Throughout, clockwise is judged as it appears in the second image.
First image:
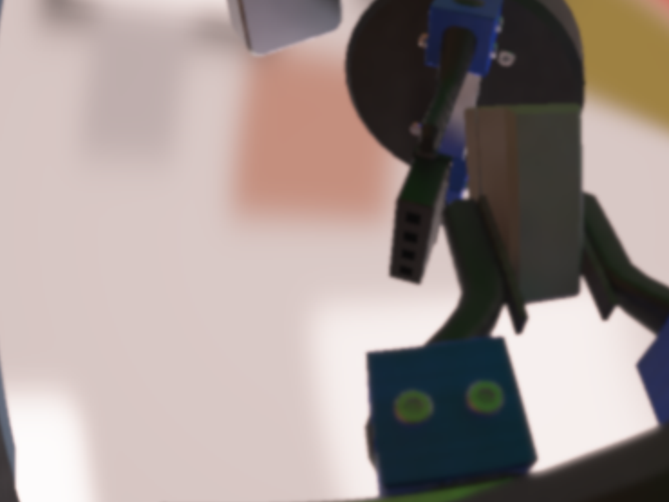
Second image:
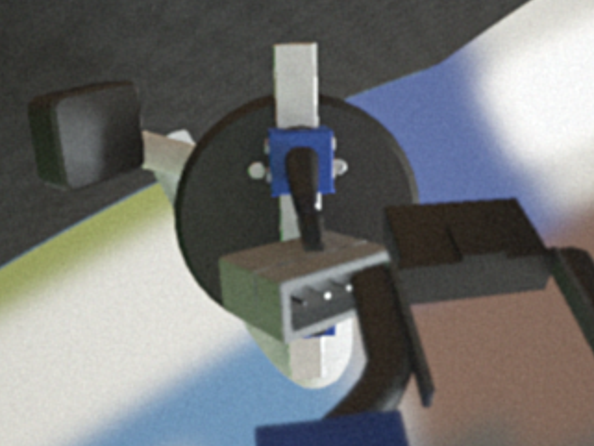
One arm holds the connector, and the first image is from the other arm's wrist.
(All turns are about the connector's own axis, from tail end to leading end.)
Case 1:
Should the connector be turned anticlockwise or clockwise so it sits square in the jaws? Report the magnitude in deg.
0 degrees
